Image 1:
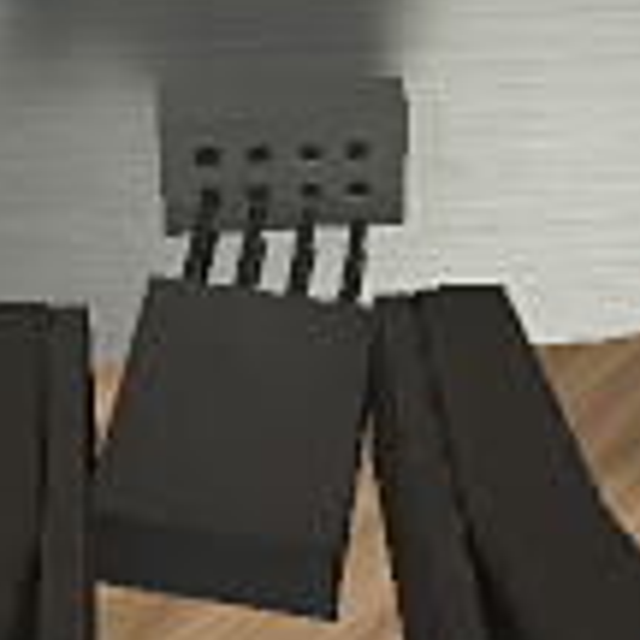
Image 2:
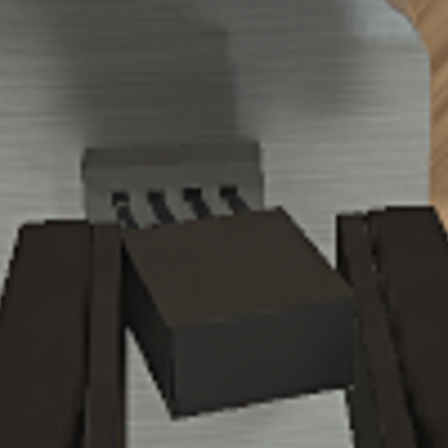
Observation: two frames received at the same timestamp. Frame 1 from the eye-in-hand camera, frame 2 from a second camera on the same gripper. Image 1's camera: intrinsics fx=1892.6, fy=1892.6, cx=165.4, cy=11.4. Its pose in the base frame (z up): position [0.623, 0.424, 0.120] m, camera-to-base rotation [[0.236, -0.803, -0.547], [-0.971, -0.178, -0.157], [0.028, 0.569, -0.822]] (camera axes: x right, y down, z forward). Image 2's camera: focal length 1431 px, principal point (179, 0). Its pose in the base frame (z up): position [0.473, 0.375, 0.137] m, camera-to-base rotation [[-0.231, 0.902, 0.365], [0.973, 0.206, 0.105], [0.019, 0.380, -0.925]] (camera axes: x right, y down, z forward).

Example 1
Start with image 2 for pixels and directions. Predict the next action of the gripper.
Swing the grasped pin connector's back end 14 deg left and 7 deg away from the camera, pivoting on its tip. Move the grasped pin connector 0.1 cm away from the camera. Then slide it straight in.
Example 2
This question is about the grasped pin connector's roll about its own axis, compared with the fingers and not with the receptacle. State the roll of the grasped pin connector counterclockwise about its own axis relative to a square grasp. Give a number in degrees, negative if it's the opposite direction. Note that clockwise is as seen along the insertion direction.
1
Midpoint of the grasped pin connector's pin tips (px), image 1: (284, 229)
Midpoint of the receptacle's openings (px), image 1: (283, 175)
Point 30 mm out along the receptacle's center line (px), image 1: (325, 506)
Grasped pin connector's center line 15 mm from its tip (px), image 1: (246, 403)
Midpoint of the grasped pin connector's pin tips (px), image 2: (177, 221)
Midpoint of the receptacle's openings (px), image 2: (174, 212)
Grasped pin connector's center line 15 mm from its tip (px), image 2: (221, 290)
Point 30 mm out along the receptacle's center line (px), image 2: (180, 411)
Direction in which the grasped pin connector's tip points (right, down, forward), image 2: [-0.25, -0.24, 0.94]
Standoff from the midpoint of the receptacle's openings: 0.4 cm
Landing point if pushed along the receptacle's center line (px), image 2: (176, 199)
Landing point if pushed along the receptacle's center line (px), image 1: (279, 191)
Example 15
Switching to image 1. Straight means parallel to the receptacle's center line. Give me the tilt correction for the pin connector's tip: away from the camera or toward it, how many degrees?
Away from the camera, 6°
